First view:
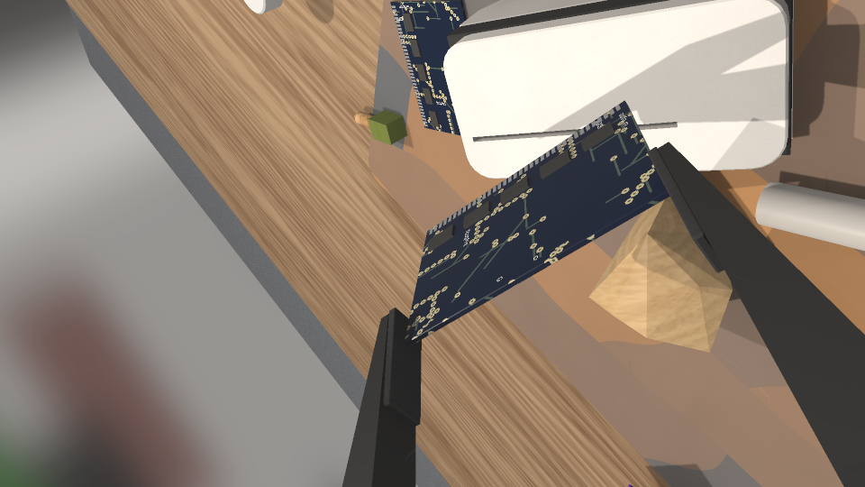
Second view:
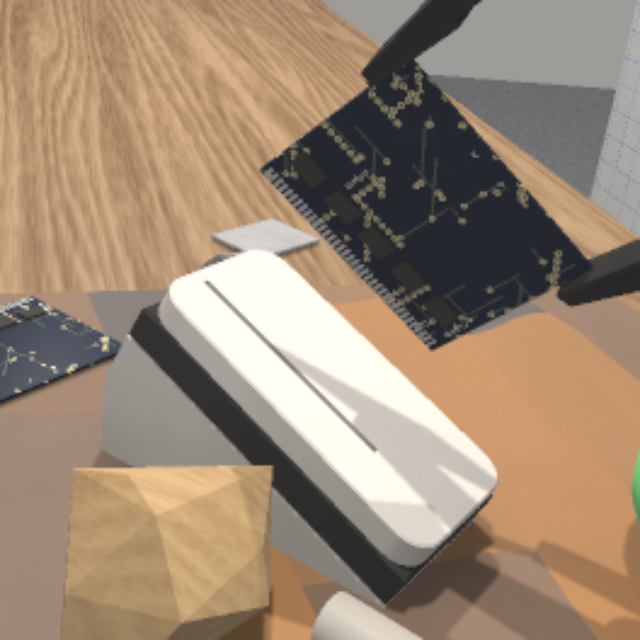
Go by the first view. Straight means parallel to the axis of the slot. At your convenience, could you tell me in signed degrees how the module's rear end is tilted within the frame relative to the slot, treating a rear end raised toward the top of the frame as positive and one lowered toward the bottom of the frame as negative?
+6°
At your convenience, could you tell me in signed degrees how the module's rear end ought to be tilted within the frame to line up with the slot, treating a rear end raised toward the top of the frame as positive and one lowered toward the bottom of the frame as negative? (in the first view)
-6°
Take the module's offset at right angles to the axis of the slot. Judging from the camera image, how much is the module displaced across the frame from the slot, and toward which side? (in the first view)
4 mm toward the left
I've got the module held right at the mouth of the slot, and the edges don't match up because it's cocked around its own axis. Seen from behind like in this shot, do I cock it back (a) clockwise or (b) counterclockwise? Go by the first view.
a
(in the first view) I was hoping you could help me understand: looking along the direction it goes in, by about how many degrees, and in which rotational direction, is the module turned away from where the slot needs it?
24° counterclockwise
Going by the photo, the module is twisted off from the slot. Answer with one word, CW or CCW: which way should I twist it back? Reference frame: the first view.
CW
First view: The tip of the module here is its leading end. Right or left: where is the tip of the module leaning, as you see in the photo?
left
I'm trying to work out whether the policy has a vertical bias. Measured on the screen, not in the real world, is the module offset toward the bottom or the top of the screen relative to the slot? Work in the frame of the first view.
Top
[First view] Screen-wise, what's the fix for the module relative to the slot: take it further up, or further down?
Take it further down on the screen.
